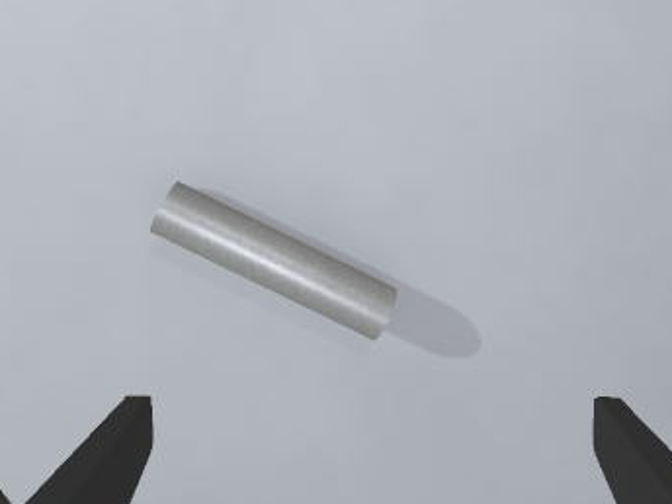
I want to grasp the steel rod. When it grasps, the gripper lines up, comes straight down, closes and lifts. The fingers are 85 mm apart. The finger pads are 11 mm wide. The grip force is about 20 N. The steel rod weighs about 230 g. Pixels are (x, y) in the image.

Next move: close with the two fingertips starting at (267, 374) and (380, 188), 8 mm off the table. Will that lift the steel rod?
Yes
